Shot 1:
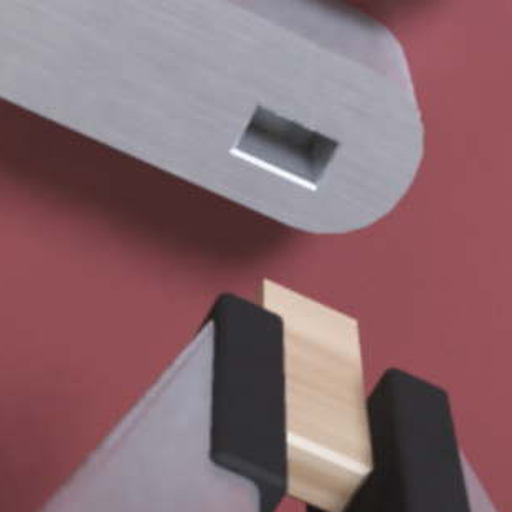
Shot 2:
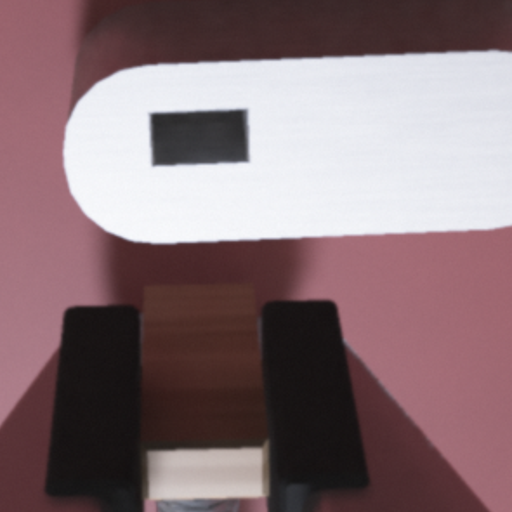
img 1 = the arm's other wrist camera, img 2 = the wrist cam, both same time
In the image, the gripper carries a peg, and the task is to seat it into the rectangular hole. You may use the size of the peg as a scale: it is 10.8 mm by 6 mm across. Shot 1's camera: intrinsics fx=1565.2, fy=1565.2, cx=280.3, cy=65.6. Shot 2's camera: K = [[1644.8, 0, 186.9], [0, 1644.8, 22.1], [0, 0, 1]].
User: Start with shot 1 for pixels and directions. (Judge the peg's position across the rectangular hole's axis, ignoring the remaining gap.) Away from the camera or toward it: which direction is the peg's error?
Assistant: Away from the camera.
